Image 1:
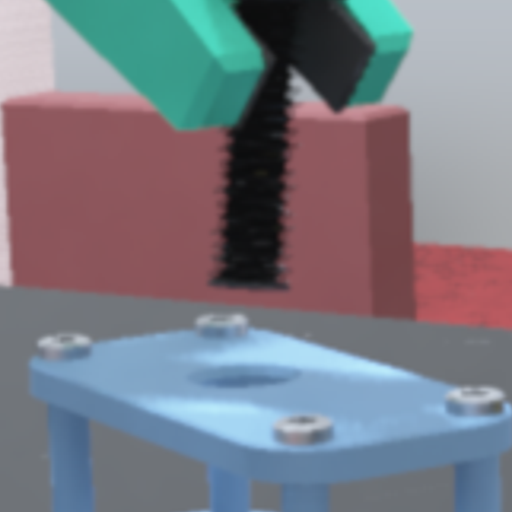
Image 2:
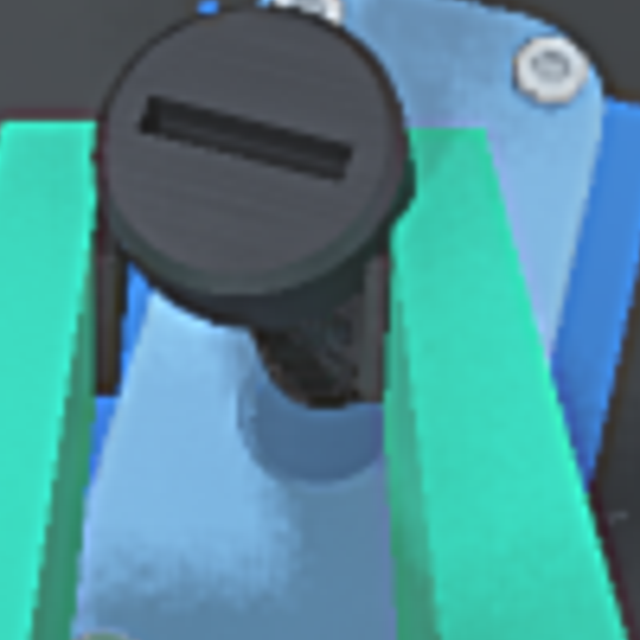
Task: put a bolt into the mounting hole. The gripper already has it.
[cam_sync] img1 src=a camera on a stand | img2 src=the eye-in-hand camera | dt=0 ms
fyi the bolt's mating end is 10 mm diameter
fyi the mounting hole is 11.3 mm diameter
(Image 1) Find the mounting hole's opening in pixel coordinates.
(244, 375)
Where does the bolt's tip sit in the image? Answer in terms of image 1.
(248, 288)
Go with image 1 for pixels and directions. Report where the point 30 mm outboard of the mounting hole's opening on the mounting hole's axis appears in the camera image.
(232, 118)
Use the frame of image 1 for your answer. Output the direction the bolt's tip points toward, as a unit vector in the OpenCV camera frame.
[-0.07, 1.00, 0.07]
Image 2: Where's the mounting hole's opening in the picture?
(322, 411)
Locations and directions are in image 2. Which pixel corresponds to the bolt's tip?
(329, 351)
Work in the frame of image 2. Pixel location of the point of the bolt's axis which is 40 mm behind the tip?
(248, 148)
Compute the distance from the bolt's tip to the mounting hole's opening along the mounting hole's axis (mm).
10 mm
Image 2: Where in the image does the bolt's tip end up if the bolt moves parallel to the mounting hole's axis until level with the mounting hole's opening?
(323, 393)
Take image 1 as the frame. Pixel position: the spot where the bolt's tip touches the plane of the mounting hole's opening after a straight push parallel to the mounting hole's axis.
(252, 377)
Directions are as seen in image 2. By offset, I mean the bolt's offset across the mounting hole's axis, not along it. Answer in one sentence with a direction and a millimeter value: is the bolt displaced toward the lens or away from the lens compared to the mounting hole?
It is displaced 2 mm away from the lens.
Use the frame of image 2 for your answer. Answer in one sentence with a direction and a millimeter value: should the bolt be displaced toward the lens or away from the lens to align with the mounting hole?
It should be displaced 2 mm toward the lens.
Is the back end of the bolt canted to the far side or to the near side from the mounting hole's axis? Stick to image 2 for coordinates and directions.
Near side
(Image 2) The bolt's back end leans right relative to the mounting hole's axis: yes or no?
No
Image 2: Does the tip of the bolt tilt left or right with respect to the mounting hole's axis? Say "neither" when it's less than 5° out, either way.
Right
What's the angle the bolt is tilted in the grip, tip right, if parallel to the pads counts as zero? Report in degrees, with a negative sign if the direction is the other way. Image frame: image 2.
9
